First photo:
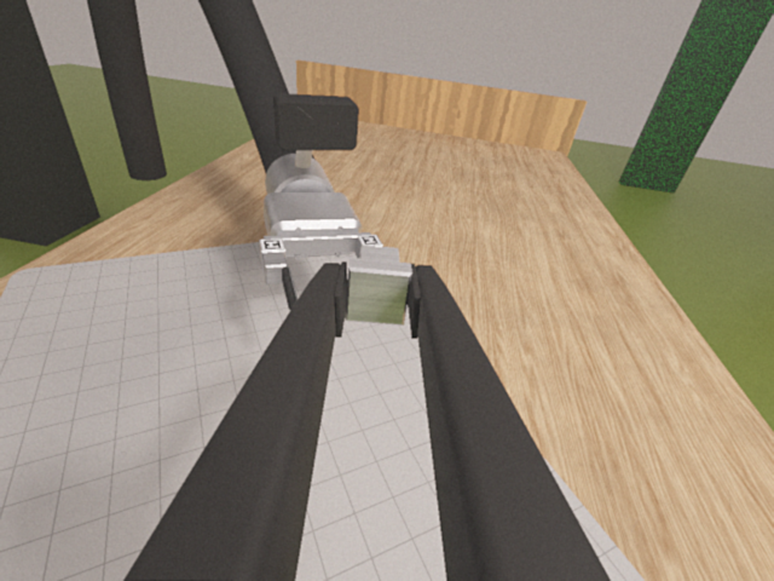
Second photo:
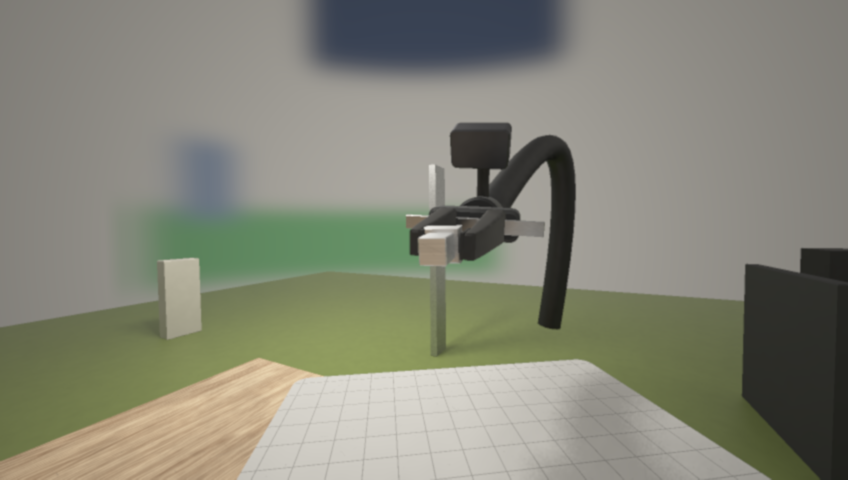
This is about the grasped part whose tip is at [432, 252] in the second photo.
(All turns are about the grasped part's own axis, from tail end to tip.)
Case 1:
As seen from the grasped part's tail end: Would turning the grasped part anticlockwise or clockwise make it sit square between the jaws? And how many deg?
Anticlockwise, 4°
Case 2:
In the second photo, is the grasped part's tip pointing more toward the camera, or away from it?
Toward
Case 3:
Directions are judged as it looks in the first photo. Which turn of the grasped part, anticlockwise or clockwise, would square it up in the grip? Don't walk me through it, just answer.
Anticlockwise
